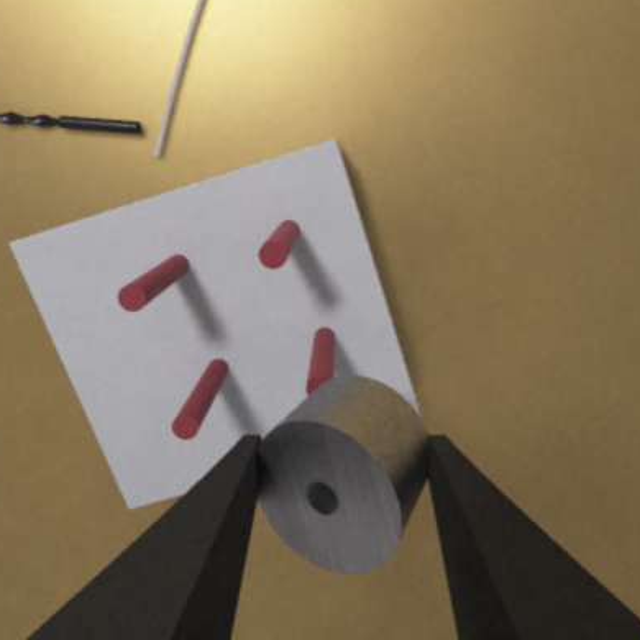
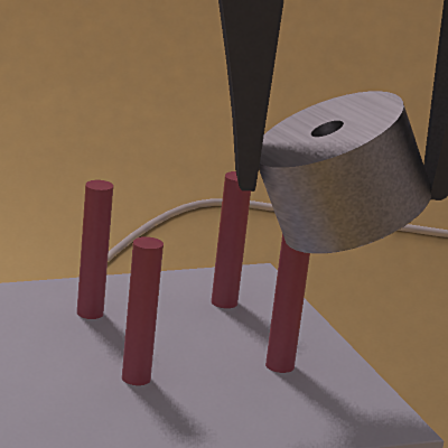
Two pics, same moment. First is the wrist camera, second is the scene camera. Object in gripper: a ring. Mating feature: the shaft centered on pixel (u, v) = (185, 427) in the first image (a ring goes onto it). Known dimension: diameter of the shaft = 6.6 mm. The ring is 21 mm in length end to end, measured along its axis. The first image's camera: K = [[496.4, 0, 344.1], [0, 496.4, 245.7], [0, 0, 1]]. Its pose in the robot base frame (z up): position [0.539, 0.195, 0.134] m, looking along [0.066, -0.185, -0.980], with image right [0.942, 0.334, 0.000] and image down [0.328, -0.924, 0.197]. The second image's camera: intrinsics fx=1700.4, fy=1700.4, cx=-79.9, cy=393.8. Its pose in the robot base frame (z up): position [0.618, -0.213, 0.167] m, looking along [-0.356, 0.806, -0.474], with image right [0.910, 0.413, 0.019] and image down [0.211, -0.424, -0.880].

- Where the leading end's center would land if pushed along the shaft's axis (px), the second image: (352, 249)
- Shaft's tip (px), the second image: (148, 242)
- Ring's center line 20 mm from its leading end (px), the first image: (324, 495)
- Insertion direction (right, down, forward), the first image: [0.00, -0.20, 0.98]
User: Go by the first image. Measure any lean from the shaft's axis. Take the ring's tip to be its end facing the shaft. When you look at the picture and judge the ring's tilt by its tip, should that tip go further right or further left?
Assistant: The tip should go further left.
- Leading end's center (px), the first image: (364, 440)
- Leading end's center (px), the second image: (357, 214)
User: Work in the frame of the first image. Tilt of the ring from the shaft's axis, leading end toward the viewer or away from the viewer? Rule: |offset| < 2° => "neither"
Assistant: Toward
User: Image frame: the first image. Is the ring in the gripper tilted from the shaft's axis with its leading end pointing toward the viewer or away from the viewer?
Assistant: Toward
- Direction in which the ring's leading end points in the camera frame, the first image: [0.43, -0.19, 0.89]
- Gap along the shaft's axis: 0.82 cm
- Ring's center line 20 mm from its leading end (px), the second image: (328, 132)
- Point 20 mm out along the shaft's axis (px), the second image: (156, 155)
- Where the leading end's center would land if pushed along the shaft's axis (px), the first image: (363, 421)
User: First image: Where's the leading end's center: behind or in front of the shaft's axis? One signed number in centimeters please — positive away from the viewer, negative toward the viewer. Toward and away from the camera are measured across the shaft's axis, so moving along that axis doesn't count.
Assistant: -1.27
